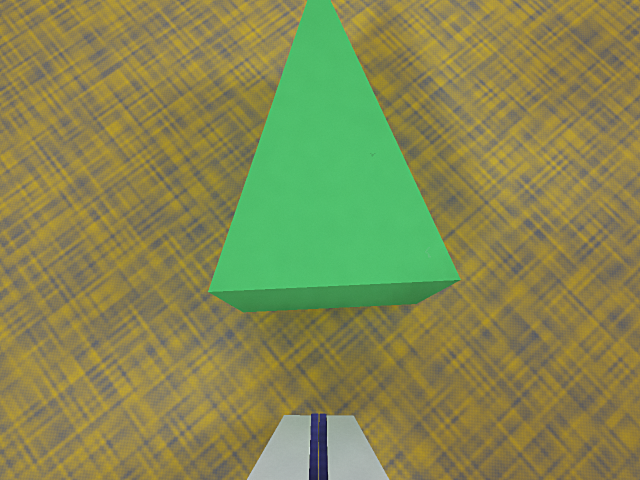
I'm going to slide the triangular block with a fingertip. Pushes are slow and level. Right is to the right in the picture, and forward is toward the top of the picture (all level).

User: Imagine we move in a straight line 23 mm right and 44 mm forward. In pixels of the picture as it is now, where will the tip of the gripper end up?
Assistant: (407, 244)

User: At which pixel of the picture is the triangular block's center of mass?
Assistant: (326, 201)

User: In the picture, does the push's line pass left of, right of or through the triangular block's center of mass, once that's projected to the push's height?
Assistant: Right of it

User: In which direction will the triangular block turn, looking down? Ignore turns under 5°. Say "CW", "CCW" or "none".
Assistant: CCW
